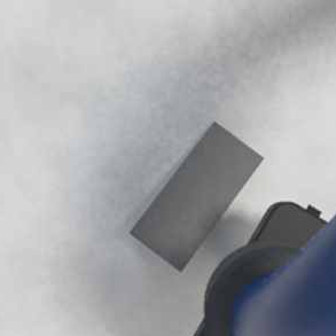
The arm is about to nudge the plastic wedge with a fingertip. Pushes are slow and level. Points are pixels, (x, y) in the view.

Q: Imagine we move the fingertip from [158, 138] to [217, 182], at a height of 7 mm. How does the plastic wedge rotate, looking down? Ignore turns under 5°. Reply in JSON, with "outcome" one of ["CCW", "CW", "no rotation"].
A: {"outcome": "CW"}
